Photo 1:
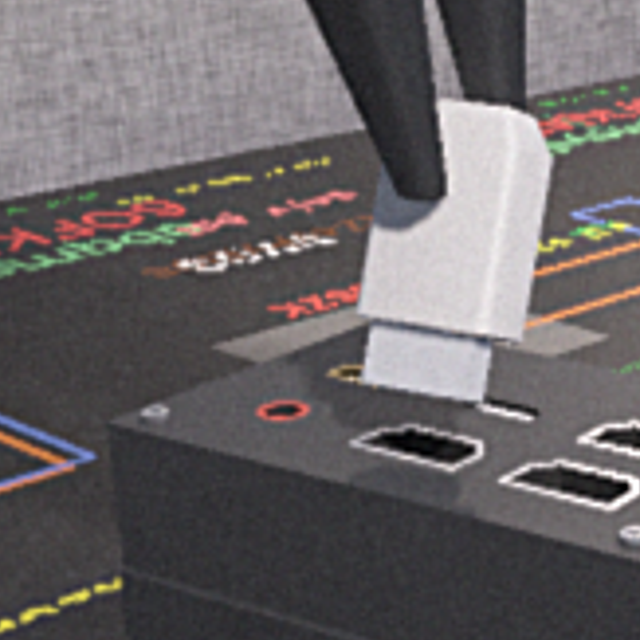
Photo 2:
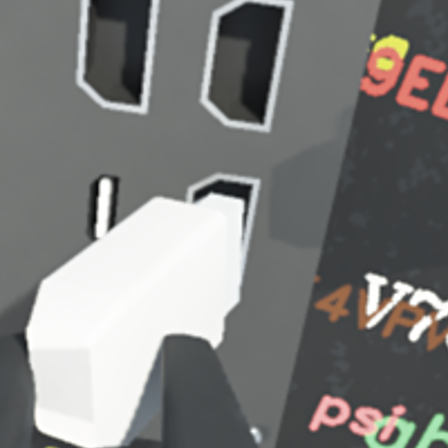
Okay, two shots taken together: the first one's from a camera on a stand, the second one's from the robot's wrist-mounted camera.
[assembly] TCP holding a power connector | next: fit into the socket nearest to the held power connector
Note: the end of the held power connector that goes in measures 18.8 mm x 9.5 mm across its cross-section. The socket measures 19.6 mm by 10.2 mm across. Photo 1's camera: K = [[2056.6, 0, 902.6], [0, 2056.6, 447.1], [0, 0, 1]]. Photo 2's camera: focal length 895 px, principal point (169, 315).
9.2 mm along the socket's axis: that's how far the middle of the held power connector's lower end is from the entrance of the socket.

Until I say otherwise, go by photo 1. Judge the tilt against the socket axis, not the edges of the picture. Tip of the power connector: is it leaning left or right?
Left.
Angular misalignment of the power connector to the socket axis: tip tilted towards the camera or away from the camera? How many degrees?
Towards, 19°
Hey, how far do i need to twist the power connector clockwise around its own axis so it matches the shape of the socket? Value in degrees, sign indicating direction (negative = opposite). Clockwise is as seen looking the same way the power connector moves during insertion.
7
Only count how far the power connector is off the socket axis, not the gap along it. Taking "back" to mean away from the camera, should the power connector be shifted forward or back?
back
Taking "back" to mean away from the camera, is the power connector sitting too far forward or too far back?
too far forward
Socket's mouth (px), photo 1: (424, 445)
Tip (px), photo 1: (428, 394)
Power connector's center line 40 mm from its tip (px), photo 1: (469, 149)
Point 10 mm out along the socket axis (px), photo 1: (420, 387)
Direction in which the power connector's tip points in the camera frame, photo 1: [-0.17, 0.99, 0.00]
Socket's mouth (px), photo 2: (216, 229)
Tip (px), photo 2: (215, 245)
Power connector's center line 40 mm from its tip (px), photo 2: (89, 363)
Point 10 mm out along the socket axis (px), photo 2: (213, 255)
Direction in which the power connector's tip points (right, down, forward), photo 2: [0.47, -0.46, 0.75]
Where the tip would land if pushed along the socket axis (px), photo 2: (218, 222)
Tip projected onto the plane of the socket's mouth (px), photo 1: (431, 447)
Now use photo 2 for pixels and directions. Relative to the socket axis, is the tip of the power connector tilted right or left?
Right
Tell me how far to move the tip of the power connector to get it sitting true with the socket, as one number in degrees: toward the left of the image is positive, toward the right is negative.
22°
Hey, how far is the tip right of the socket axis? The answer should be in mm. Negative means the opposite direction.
0.2
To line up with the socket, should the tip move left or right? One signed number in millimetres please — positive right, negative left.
-0.2
